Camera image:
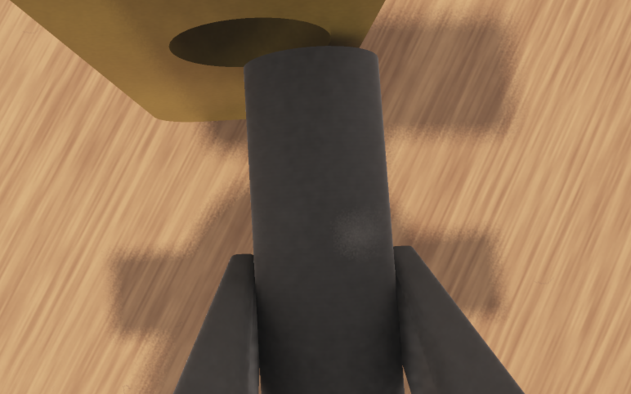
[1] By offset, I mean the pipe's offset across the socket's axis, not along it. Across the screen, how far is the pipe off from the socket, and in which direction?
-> 9 mm to the right

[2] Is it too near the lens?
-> No
